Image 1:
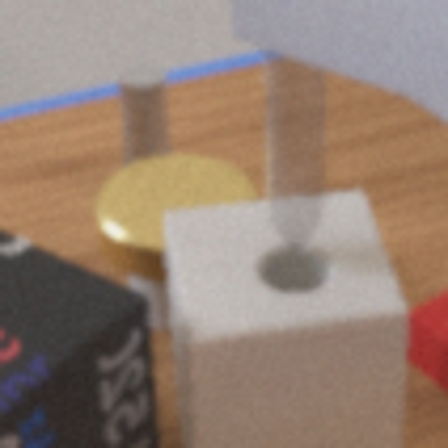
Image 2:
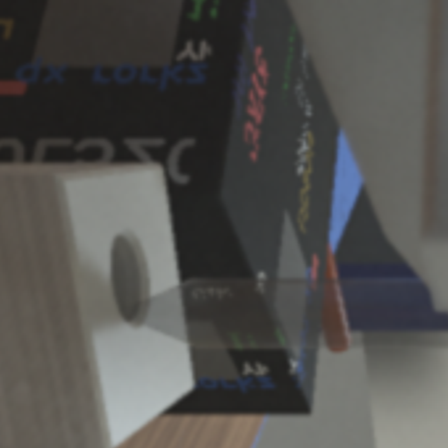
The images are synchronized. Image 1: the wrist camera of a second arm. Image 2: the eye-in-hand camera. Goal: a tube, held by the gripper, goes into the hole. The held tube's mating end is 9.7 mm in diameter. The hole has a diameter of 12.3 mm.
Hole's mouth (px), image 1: (295, 267)
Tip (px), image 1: (295, 249)
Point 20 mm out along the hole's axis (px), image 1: (295, 175)
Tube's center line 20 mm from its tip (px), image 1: (295, 158)
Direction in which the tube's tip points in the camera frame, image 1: [-0.08, 0.81, 0.58]
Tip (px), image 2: (135, 313)
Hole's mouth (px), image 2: (131, 278)
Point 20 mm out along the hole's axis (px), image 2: (269, 278)
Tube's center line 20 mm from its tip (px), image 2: (272, 313)
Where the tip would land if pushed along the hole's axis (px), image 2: (134, 313)
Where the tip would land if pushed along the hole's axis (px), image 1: (295, 250)

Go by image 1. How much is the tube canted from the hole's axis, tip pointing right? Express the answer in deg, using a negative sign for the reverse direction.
0

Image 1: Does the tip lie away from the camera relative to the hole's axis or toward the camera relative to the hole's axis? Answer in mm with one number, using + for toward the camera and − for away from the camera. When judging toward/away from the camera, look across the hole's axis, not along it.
-5
